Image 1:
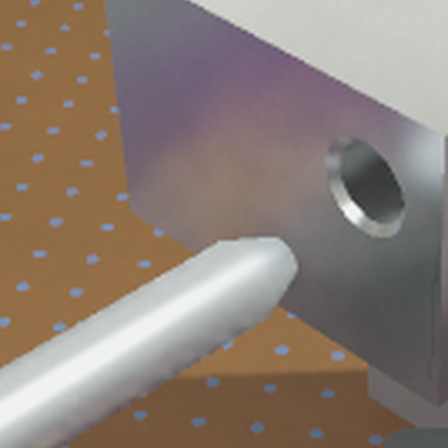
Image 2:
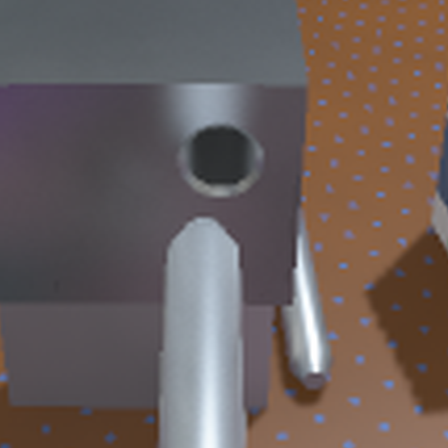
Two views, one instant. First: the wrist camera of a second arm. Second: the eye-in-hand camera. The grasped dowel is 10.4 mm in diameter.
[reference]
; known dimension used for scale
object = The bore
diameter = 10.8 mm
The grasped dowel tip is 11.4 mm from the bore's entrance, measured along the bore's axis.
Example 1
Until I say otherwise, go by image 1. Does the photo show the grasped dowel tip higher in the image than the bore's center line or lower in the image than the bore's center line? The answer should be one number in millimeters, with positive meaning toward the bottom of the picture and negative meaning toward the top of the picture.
2.0
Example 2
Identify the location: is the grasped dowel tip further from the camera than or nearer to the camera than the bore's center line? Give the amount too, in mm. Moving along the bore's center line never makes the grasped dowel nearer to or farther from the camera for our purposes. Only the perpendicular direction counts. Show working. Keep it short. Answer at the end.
Image 1: tip at (281, 257), bore at (364, 187)
Image 2: tip at (203, 232), bore at (221, 160)
Let g be the gap along the axis, d the offset away from image 1's camera, and s the offset downward in image 1
s ≈ 2.0 mm
In image 1 it looks 12.7 mm out along the axis: 0.82 g + 0.58 d = 12.7
In image 2 it looks -2.7 mm across the axis (right is positive): -0.72 d + 0.7 s = -2.7
Solving: g = 11.5 mm, d = 5.7 mm
Answer: Further, 5.7 mm
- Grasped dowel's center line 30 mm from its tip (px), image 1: (76, 381)
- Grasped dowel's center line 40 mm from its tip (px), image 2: (201, 418)
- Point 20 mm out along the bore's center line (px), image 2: (221, 234)
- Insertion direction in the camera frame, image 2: [-0.01, -0.69, 0.73]
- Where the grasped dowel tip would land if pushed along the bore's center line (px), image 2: (203, 191)
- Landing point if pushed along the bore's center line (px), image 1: (350, 216)
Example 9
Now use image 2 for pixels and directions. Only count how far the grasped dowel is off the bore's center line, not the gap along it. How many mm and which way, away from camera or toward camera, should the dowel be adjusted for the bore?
5.5 mm toward the camera.
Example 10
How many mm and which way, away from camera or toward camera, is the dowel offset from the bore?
5.5 mm away from the camera.
